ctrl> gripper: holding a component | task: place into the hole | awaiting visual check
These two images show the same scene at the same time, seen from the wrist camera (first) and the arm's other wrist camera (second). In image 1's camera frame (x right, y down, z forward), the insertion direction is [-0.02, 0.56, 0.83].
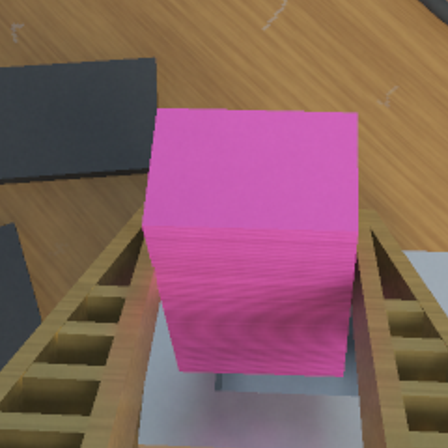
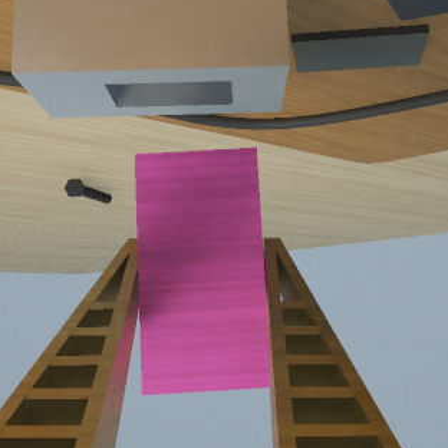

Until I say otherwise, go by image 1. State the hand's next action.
Shift the component 4.6 mm to the right and 2.4 mm further from the camera. Then push it straight in.
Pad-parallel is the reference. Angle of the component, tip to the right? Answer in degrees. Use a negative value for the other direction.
+3.0
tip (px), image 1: (263, 322)
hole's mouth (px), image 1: (297, 339)
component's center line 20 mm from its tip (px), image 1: (259, 251)
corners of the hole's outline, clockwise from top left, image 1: (222, 285), (376, 291), (377, 397), (214, 390)
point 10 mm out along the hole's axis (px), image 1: (300, 312)
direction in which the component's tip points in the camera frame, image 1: [0.01, 0.59, 0.81]
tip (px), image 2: (197, 157)
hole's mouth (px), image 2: (171, 94)
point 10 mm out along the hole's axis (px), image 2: (172, 148)
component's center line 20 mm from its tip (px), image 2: (203, 274)
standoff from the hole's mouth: 12.2 mm
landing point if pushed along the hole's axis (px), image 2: (196, 90)
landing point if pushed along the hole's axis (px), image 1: (263, 355)
